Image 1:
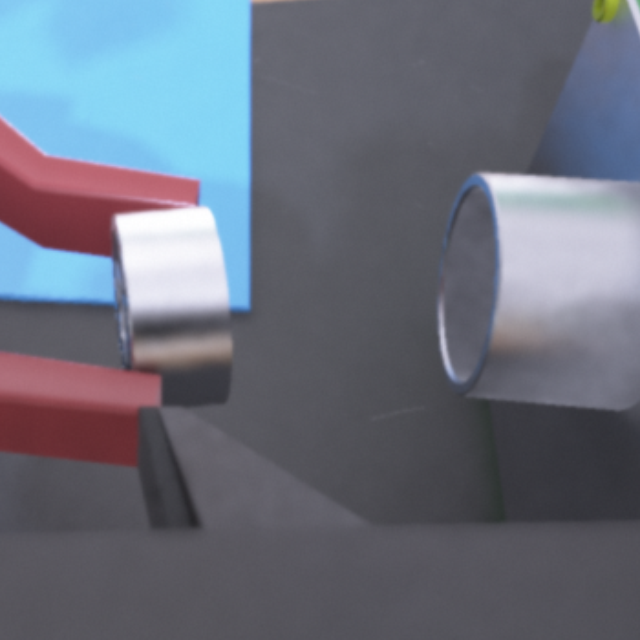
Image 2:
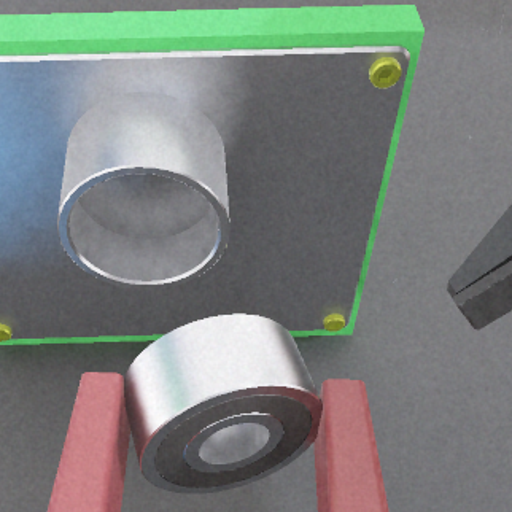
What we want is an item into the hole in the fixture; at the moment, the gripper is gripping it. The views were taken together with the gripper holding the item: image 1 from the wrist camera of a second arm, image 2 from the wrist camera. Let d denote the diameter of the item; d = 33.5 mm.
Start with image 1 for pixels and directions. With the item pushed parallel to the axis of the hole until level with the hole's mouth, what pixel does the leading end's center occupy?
(483, 327)

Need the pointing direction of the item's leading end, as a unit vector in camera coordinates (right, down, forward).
[1.00, -0.09, 0.03]

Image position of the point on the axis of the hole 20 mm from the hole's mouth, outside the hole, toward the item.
(348, 275)

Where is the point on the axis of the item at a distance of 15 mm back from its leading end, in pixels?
(123, 313)

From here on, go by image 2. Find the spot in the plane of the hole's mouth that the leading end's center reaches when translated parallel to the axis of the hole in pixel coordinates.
(204, 212)

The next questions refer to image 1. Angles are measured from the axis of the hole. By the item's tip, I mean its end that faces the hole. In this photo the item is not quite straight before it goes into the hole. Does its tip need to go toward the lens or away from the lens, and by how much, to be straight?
Toward the lens, 10°

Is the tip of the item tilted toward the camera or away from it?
away

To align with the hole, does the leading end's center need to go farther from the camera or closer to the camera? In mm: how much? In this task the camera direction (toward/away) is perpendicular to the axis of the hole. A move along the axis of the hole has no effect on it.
Farther, 13 mm

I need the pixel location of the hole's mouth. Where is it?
(464, 284)

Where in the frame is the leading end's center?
(211, 305)

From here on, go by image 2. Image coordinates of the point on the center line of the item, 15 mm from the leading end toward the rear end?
(234, 443)

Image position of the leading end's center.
(210, 375)

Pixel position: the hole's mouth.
(144, 233)

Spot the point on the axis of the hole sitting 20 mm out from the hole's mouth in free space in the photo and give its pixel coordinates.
(142, 300)

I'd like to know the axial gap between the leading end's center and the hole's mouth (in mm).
44 mm

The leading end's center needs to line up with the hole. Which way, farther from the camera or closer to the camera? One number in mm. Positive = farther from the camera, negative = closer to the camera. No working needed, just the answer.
6

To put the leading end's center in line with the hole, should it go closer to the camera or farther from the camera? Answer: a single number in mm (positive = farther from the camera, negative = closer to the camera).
6
